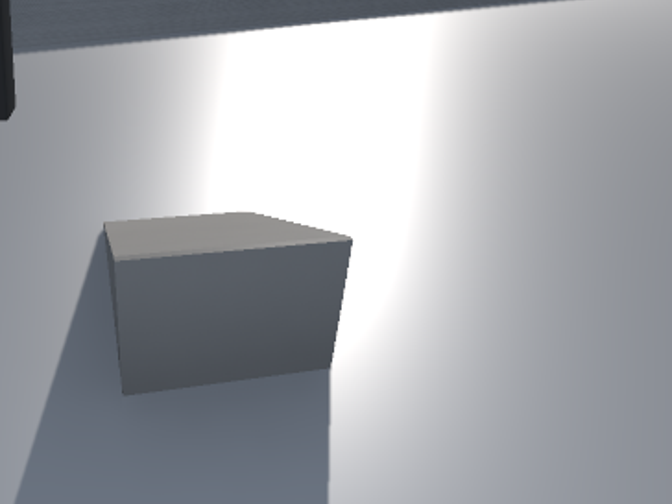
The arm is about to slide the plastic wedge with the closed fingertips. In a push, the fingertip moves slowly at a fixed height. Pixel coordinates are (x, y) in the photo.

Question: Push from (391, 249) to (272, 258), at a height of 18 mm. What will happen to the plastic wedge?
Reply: It slides along with almost no turn.

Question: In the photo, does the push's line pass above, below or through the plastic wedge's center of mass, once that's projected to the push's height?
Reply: Through it

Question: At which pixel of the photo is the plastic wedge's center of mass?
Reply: (208, 273)

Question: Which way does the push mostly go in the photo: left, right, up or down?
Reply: left
